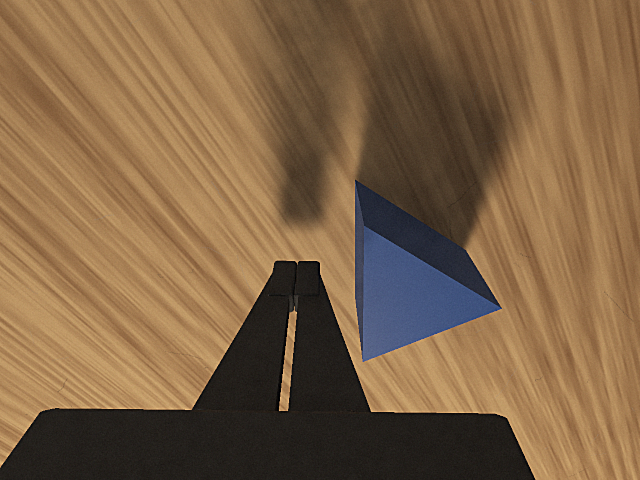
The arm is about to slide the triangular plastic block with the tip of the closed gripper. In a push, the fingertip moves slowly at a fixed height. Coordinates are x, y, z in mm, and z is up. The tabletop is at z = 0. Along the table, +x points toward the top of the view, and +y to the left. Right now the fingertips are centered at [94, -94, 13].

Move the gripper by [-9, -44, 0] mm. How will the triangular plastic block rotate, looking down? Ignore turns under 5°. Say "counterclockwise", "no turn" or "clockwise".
counterclockwise

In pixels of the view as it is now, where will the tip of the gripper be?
[393, 285]
